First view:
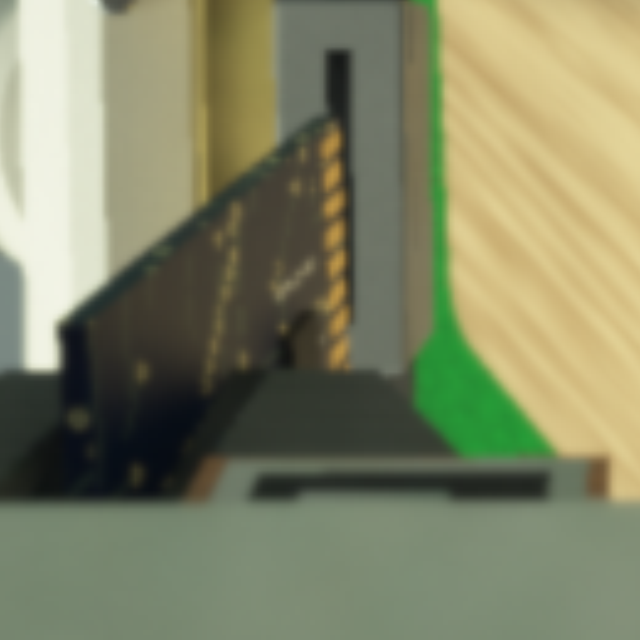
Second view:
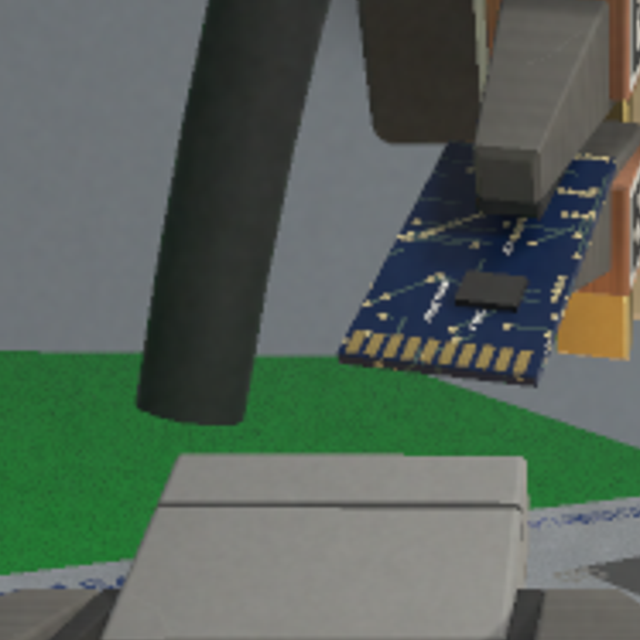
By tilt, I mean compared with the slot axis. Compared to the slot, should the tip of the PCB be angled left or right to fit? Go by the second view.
Right.
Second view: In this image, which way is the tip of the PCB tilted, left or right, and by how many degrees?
Left, 8.5 degrees
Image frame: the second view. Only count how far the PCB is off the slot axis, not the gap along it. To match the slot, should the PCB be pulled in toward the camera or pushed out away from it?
Pulled in
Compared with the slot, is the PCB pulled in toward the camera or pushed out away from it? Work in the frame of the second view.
Pushed out
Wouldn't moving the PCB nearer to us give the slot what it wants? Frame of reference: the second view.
Yes
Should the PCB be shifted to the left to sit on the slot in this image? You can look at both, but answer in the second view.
Yes
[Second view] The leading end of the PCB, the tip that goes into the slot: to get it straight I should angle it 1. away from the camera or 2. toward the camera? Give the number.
2
